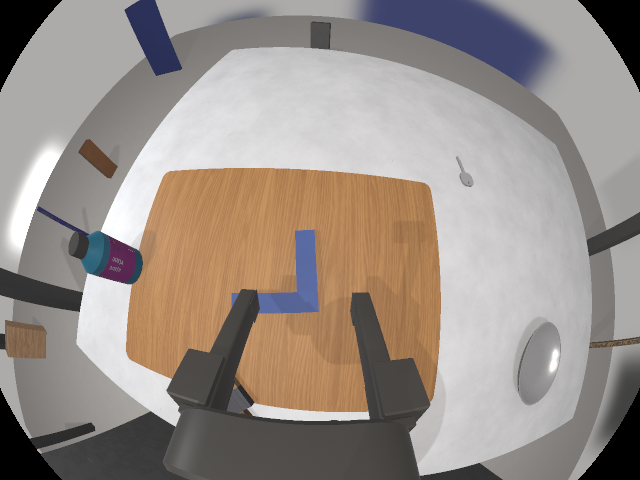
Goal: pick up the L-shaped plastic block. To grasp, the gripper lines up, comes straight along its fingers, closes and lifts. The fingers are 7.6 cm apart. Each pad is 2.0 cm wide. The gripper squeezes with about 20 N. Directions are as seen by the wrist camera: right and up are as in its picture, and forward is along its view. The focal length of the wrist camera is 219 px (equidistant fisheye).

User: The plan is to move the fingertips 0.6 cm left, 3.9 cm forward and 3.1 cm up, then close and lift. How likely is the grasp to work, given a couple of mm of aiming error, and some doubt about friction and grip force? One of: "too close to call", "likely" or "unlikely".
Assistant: unlikely

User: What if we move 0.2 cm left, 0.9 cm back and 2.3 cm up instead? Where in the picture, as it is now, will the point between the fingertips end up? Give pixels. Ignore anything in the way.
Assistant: (300, 274)

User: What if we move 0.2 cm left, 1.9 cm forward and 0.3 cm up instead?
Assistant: (303, 292)

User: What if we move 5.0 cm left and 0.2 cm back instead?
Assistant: (243, 299)
